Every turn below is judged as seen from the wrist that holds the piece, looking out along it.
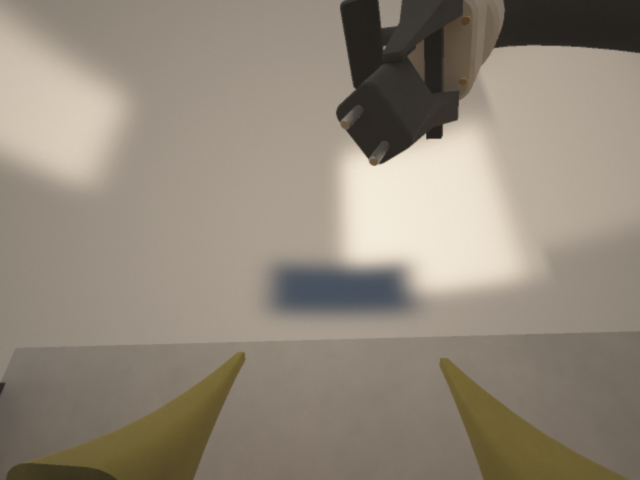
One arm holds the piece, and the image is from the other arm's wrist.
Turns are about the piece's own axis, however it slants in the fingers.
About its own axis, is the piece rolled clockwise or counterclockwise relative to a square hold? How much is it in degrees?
31° clockwise

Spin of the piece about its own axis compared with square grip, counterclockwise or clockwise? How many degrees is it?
31° clockwise

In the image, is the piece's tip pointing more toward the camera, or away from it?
Toward
